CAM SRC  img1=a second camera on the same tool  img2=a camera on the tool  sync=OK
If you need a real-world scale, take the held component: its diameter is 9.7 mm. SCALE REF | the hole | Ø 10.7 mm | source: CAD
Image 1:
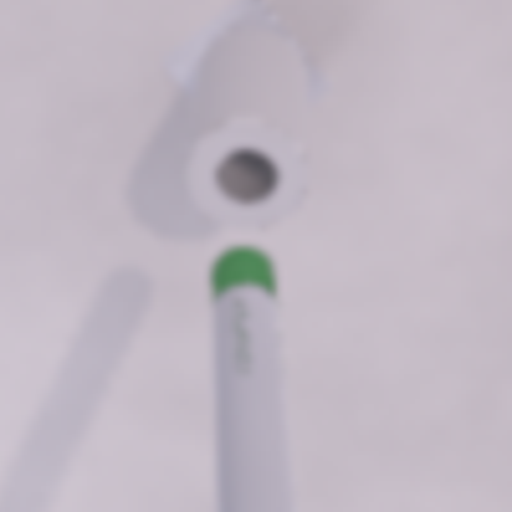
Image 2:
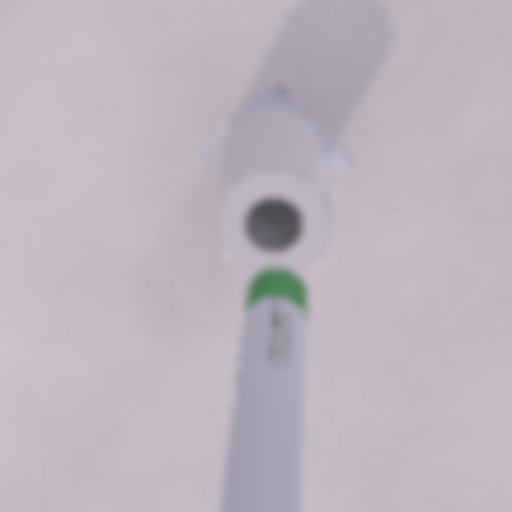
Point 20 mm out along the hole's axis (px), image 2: (276, 272)
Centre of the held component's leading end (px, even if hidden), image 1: (242, 268)
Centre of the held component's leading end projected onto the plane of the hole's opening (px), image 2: (273, 224)
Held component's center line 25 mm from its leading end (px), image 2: (271, 372)
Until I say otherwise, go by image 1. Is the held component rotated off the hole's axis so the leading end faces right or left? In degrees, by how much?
Left, 3 degrees
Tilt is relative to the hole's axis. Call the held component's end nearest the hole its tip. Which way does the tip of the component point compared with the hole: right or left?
Left
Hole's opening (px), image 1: (247, 176)
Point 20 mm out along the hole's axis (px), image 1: (244, 241)
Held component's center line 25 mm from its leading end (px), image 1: (248, 369)
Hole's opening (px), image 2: (273, 224)
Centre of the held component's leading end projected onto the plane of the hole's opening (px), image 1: (247, 177)
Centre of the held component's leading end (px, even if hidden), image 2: (277, 293)
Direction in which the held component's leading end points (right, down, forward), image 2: [0.08, -0.18, 0.98]
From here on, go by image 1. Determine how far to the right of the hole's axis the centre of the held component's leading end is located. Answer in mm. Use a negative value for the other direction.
0
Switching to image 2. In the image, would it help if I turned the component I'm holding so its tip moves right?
No
